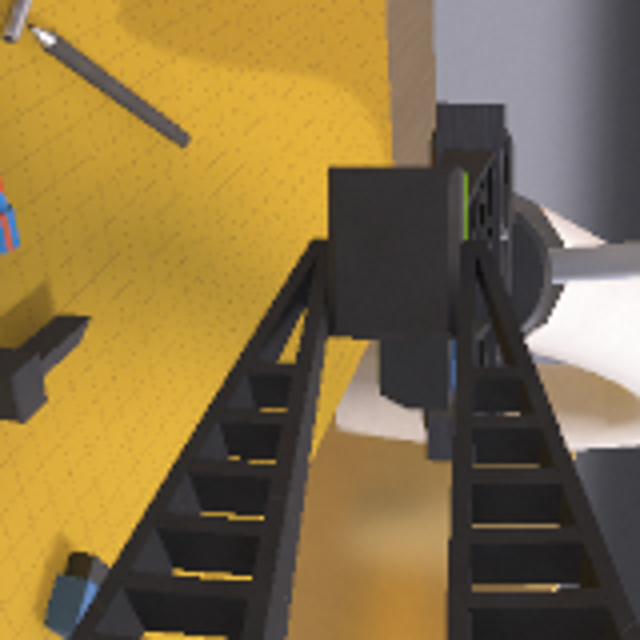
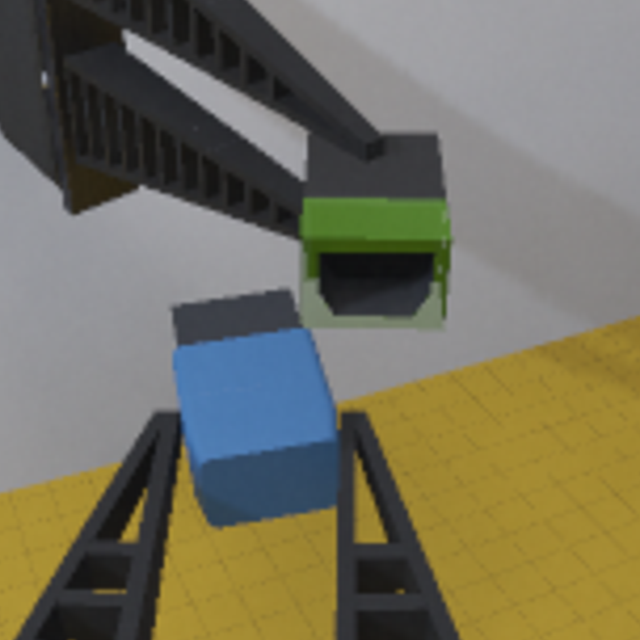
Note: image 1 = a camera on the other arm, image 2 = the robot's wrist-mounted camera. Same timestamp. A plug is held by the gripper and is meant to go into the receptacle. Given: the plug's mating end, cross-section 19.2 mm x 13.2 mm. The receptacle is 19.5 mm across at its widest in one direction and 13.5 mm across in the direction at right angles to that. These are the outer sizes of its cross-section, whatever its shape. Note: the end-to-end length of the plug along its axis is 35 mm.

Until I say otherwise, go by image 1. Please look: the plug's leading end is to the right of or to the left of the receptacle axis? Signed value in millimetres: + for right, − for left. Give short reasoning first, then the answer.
Tip at (414, 364), receptacle at (413, 245)
Gap along the axis ≈ 11.2 mm
Pushed straight in, it lands at (409, 373)
Its miss has a component of 3.8 px left
Scale that way ≈ 5.63 px/mm
Offset = 3.8 / 5.63 = 0.7 mm
So: -0.7
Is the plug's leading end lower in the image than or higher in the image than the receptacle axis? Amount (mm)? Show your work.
Tip at (414, 364), receptacle at (413, 245)
Gap along the axis ≈ 11.2 mm
Pushed straight in, it lands at (409, 373)
Its miss has a component of 127.8 px toward the bottom of the picture
Scale that way ≈ 5.59 px/mm
Offset = 127.8 / 5.59 = 22.9 mm
So: 22.9 mm lower
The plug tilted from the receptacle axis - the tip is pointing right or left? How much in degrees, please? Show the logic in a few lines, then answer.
Tip at (414, 364)
10 mm back along its center line: (417, 345)
If it were straight, that would be at (418, 357)
The difference has a component of 0.6 px left
At about 5.05 px/mm, that's 0.6 / 5.05 = 0.1 mm
Its back end leans asin(0.1 / 10) = 1° that way, so its tip points right
So: 1° right
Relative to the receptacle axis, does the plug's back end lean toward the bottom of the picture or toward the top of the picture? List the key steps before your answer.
Tip at (414, 364)
10 mm back along its center line: (417, 345)
If it were straight, that would be at (418, 357)
The difference has a component of 11.5 px toward the top of the picture
At about 4.98 px/mm, that's 11.5 / 4.98 = 2.3 mm
Its back end leans asin(2.3 / 10) = 13° that way, so its tip points toward the bottom of the picture
So: Up
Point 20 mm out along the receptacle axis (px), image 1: (421, 242)
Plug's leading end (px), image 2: (233, 327)
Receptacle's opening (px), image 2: (374, 285)
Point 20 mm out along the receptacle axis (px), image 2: (376, 362)
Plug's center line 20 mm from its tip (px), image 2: (253, 412)
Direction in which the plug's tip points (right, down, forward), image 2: [-0.24, -0.59, 0.77]
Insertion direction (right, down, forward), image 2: [-0.01, -0.60, 0.80]
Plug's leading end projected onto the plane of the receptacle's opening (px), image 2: (239, 286)
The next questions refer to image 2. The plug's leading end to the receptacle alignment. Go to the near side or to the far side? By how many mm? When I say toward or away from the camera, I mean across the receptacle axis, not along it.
1.9 mm to the near side
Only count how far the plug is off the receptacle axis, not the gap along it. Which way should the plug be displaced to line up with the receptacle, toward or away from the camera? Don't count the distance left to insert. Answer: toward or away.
toward
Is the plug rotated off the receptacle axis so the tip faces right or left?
Left
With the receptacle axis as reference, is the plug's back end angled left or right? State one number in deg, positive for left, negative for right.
-13
